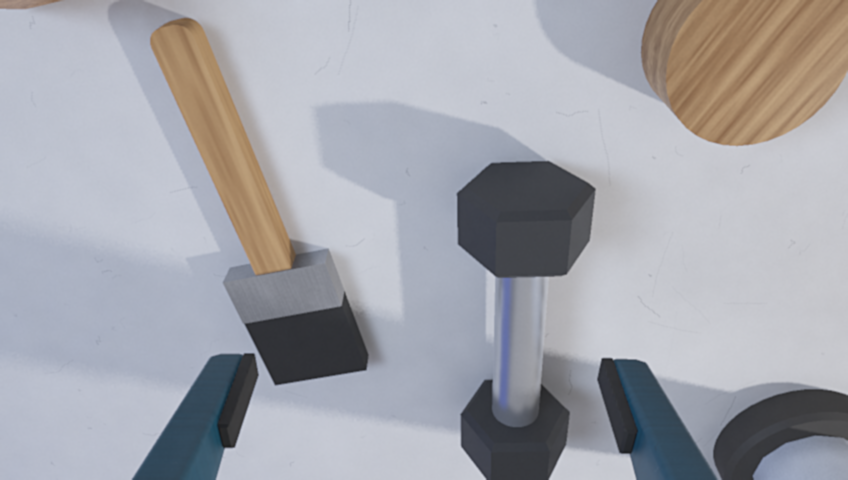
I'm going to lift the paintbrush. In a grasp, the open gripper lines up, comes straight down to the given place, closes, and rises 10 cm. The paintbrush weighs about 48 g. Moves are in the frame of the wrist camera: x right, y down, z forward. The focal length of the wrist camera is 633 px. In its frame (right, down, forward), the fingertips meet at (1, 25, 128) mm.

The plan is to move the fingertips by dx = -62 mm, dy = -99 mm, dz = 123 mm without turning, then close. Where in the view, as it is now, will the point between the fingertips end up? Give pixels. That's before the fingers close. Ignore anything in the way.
(268, 55)

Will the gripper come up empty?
Yes

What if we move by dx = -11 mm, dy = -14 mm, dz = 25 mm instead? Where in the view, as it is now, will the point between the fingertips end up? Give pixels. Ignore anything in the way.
(379, 286)

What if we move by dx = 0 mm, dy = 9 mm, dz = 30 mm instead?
(427, 377)

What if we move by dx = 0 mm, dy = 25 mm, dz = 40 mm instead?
(426, 429)
